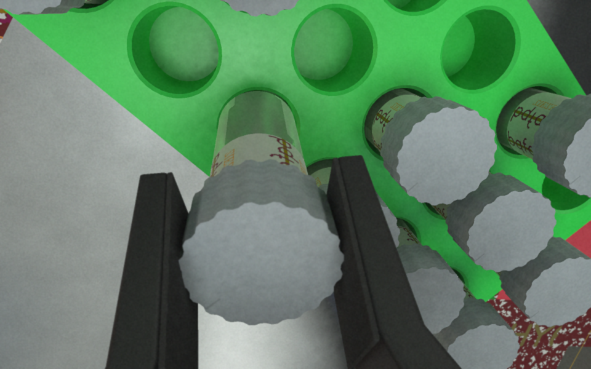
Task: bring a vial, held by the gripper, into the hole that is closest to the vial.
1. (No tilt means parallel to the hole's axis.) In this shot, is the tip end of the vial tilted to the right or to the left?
It's tilted to the right.
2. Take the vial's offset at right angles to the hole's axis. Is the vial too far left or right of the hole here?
left
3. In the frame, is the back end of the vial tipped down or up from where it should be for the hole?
down
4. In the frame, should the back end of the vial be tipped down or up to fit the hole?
up
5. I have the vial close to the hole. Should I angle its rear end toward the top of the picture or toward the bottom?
Top
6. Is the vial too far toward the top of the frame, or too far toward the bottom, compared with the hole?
Too far toward the top
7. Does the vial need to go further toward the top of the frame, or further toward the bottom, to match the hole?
Further toward the bottom
